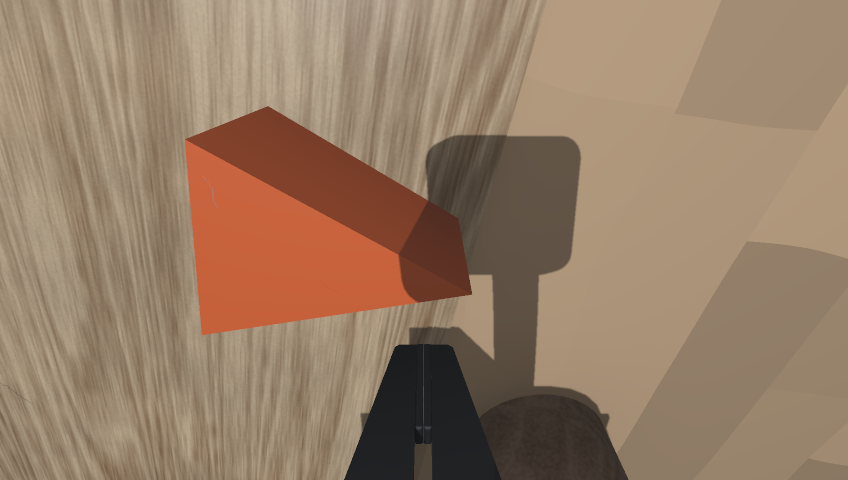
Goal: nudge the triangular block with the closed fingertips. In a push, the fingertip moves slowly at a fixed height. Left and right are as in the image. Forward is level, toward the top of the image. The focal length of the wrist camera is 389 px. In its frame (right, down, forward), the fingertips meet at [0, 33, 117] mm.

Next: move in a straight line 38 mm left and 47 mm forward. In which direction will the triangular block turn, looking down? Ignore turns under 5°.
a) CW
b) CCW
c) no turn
a

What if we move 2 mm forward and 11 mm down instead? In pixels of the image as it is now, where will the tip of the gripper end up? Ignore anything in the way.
[424, 320]

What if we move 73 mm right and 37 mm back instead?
[637, 432]

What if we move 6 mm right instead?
[445, 350]

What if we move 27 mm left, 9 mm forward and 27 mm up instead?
[303, 402]
